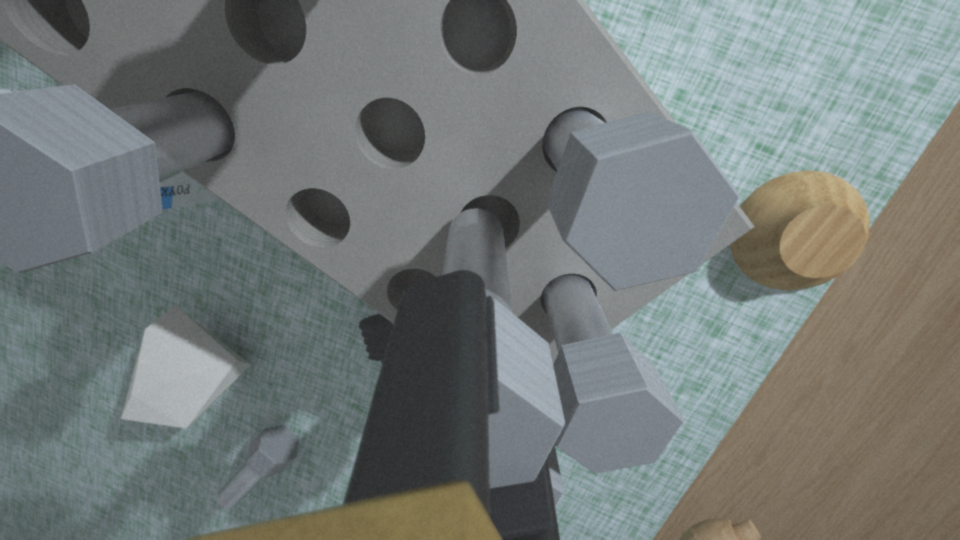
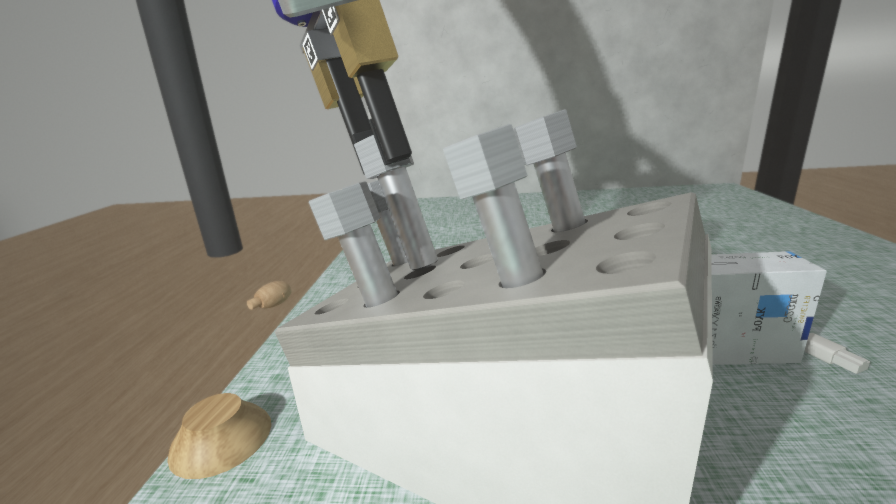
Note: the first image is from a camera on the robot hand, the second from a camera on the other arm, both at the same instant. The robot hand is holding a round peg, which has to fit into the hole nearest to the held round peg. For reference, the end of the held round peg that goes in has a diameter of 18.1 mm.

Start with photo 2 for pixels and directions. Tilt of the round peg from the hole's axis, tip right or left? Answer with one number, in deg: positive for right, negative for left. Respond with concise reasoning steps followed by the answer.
Tip at [424, 266]
50 mm back along its center line: [397, 188]
If it were straight, that would be at [396, 188]
The difference has a component of 1.3 px right
At about 1.68 px/mm, that's 1.3 / 1.68 = 0.8 mm
Its rear end leans asin(0.8 / 50) = 1° that way, so its tip points left
So: -1
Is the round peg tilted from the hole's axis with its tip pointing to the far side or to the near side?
near side
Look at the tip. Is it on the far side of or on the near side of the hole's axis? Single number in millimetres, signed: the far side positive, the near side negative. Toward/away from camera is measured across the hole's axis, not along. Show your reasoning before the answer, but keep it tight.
Photo 2: tip at [424, 266], hole at [420, 272]
Photo 1: tip at [476, 232], hole at [488, 224]
Let g be the gap along the axis, d the offset away from photo 2's camera, and s the offset to the right in photo 2
s ≈ 4.1 mm
In photo 2 it looks 2.4 mm out along the axis: 0.98 g + 0.21 d = 2.4
In photo 1 it looks 2.0 mm out along the axis: 0.39 g + 0.91 d - 0.16 s = 2.0
Solving: g = 2.0 mm, d = 2.1 mm
So: +2.1
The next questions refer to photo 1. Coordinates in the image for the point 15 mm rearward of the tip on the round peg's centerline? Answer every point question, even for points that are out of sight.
[475, 253]
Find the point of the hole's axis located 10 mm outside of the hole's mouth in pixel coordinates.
[490, 237]
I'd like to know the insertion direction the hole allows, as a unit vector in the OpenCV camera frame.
[-0.02, -0.49, 0.87]
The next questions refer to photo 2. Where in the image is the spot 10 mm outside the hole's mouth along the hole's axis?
[414, 257]
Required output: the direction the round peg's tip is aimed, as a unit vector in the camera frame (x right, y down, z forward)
[0.32, 0.93, 0.16]
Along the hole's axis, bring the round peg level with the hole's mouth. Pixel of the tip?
[426, 269]
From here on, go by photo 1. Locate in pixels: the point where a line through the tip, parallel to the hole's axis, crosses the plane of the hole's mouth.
[476, 229]
